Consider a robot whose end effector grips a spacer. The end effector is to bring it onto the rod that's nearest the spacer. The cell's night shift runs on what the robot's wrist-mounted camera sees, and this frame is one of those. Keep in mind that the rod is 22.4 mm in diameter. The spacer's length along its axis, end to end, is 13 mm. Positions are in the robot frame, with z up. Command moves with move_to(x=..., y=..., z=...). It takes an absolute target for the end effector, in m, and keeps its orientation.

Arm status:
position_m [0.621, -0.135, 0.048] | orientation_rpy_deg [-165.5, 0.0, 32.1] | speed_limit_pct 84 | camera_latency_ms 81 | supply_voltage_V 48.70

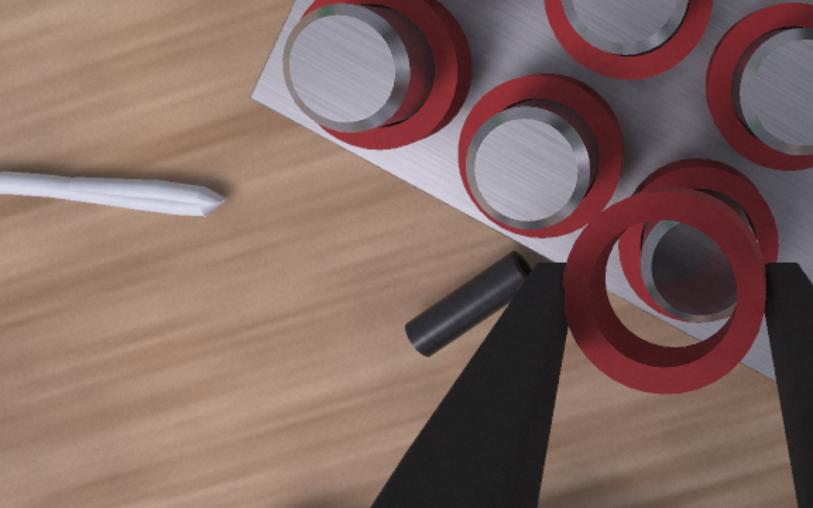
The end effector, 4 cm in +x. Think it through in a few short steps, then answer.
Now at [0.621, -0.135, 0.048]
Move by [0.040, 0.000, 0.000]
x: 0.621 + 0.040 = 0.661
y: -0.135 + 0.000 = -0.135
z: 0.048 + 0.000 = 0.048
Answer: move_to(x=0.661, y=-0.135, z=0.048)
